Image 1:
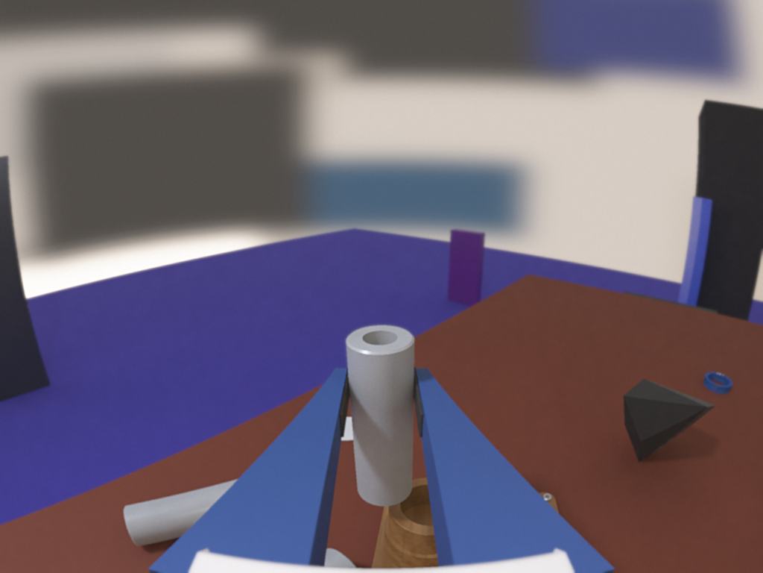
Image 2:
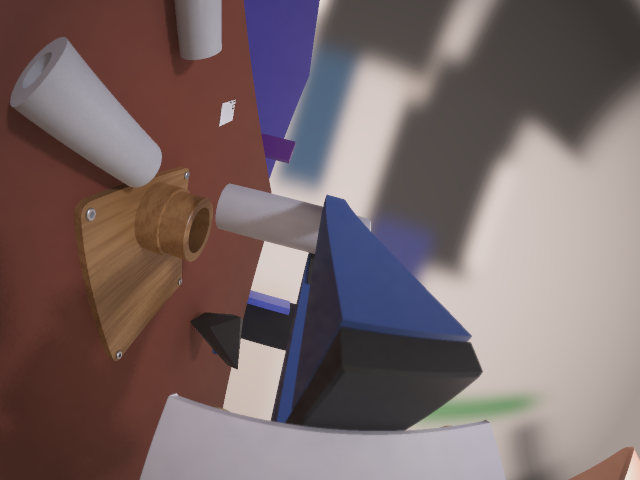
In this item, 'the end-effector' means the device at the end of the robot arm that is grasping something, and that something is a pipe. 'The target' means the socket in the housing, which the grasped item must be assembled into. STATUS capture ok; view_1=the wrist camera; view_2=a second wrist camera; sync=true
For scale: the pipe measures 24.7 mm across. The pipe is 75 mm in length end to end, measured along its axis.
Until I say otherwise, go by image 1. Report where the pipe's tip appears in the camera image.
(384, 486)
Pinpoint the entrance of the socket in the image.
(429, 504)
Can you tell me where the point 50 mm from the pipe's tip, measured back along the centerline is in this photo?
(381, 396)
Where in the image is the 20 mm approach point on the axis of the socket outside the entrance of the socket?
(432, 475)
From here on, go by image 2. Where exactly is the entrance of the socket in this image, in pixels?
(199, 230)
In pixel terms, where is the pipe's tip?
(225, 206)
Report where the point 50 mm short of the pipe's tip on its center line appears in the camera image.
(316, 229)
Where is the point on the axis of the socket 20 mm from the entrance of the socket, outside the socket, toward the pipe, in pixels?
(230, 239)
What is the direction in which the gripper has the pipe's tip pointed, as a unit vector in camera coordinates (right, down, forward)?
[-0.97, -0.25, -0.05]
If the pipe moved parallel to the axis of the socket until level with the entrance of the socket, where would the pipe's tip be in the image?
(199, 199)
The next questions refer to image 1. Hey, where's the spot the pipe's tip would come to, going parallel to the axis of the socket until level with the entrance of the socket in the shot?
(384, 508)
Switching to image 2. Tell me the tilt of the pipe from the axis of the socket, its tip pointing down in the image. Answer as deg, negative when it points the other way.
+1
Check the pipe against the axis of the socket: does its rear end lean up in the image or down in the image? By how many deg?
Up, 1°
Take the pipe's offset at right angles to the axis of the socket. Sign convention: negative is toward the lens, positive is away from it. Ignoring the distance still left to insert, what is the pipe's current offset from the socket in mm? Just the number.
-14
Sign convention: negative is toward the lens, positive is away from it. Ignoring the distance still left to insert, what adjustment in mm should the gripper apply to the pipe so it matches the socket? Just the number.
14
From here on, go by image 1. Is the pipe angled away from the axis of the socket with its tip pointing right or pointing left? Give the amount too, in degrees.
Right, 1°
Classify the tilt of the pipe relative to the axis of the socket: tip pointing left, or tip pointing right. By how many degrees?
Right, 1°
